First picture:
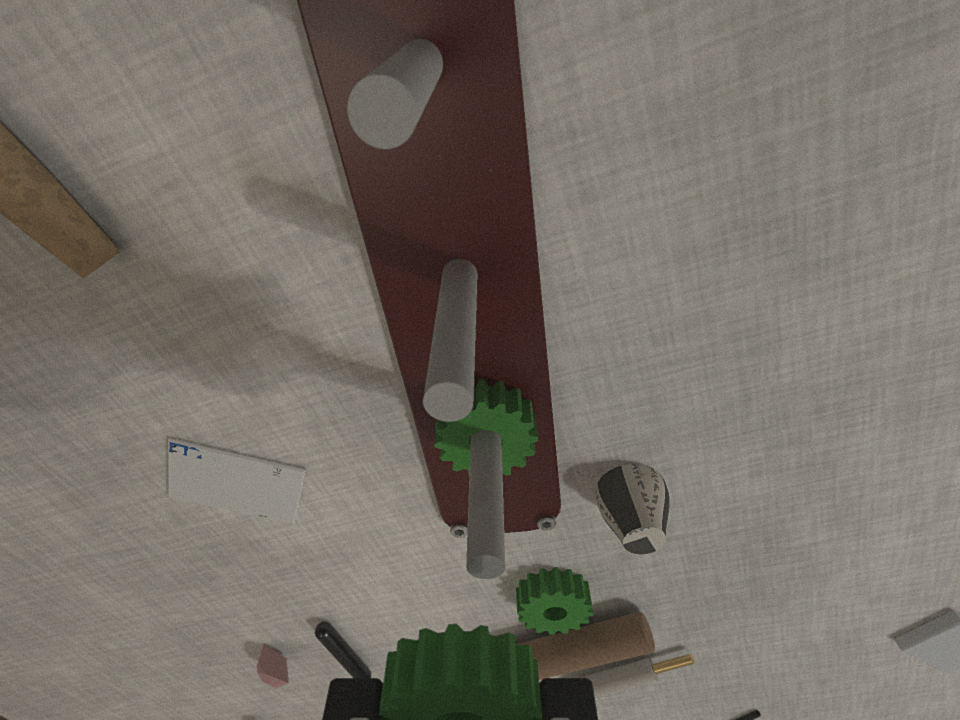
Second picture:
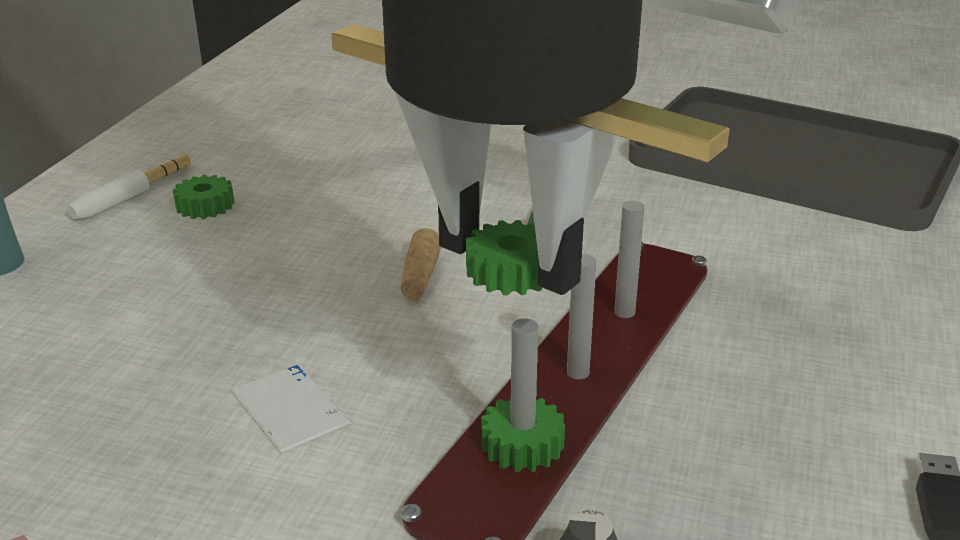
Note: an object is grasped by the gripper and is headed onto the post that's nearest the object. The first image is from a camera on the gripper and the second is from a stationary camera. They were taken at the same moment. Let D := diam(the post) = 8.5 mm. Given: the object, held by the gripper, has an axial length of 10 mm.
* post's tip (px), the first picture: (485,567)
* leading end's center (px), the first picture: (461,664)
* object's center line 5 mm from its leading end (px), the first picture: (461,693)
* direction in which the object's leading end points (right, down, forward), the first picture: [0.00, -0.57, 0.82]
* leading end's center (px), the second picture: (511,270)
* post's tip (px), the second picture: (525,325)
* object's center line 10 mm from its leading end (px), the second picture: (512,242)
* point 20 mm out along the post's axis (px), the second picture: (526,272)
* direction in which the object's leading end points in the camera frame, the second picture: [0.00, 0.84, 0.54]
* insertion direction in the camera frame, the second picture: [0.00, 0.85, 0.53]
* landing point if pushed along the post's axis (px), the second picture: (510,323)
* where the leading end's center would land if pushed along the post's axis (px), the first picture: (465,571)
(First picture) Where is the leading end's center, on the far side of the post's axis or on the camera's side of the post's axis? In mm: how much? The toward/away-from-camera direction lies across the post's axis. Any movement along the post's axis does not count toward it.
2 mm to the far side
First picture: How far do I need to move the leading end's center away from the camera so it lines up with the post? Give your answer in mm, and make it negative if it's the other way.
-2
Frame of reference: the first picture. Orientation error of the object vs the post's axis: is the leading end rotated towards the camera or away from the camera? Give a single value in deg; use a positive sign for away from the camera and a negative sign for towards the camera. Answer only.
0
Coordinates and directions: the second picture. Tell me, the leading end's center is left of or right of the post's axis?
left
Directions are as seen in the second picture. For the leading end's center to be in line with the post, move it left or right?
right
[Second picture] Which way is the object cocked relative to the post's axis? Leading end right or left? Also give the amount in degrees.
0°
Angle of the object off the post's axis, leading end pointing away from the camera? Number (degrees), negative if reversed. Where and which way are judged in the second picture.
1
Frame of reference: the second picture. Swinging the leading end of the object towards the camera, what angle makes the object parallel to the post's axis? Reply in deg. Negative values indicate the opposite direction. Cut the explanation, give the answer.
1
